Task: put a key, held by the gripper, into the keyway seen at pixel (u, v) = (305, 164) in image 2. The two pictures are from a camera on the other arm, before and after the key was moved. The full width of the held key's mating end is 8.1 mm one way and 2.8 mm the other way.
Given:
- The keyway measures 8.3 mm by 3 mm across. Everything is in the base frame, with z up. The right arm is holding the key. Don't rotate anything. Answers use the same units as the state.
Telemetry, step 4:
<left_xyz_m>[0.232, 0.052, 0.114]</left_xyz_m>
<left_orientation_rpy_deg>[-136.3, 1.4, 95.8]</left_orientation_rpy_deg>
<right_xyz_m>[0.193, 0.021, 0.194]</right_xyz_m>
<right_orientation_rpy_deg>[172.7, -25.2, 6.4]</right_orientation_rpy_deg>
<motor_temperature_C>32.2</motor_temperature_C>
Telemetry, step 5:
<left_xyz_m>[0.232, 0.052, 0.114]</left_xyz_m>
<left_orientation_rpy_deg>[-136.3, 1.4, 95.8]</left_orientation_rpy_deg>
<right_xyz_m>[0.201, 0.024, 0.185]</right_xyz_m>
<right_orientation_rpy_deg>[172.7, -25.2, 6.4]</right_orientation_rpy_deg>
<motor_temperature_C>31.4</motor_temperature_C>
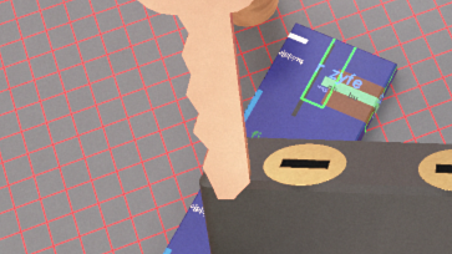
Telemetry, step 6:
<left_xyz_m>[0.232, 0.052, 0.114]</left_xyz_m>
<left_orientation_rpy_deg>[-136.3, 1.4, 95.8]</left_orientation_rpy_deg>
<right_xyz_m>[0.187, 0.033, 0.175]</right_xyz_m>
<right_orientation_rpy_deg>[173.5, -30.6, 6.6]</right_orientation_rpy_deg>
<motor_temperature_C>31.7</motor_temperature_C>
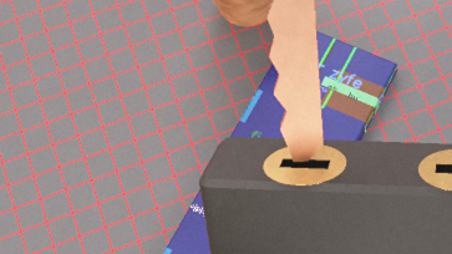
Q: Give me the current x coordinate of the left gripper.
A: 0.232 m
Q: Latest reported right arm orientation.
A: [173.5, -30.6, 6.6]
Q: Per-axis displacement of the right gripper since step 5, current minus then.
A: [-0.014, 0.009, -0.010]
